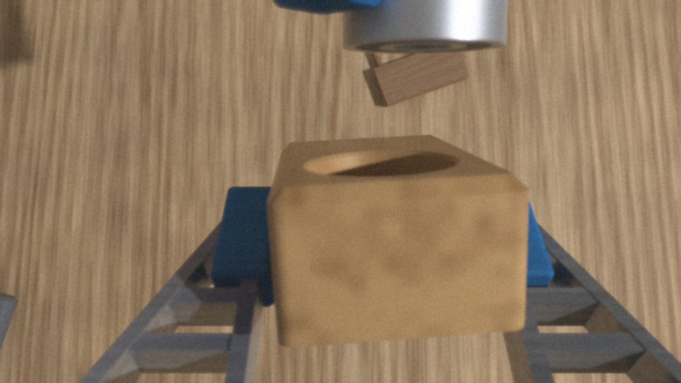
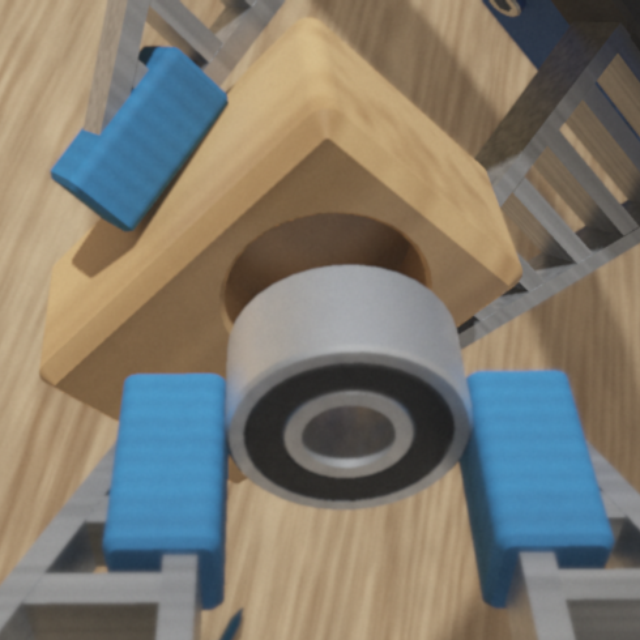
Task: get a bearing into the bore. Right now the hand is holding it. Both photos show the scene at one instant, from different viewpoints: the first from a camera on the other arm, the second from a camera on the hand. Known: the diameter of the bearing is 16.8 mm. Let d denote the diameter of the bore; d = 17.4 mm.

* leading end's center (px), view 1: [422, 47]
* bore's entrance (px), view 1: [381, 161]
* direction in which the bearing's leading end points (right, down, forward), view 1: [0.00, 0.98, 0.17]
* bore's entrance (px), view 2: [325, 298]
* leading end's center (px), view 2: [342, 354]
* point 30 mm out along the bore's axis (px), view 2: [373, 602]
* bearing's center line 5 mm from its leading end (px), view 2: [346, 404]
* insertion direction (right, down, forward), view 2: [-0.06, -0.71, 0.70]
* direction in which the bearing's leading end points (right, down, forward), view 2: [0.00, -0.71, 0.70]
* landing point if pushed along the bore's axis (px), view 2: [324, 246]
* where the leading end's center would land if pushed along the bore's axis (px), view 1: [423, 165]
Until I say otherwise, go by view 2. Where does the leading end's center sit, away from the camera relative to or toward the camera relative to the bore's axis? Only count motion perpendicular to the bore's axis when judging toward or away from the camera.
toward
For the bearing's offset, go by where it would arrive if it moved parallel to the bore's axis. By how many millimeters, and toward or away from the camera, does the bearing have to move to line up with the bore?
5.7 mm away from the camera.
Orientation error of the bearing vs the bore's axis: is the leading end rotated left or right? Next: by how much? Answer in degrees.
right, 3°
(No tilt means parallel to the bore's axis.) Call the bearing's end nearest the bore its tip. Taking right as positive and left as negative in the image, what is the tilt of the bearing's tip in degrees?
3°
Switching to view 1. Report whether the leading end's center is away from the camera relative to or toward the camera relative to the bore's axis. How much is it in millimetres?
toward, 3.1 mm
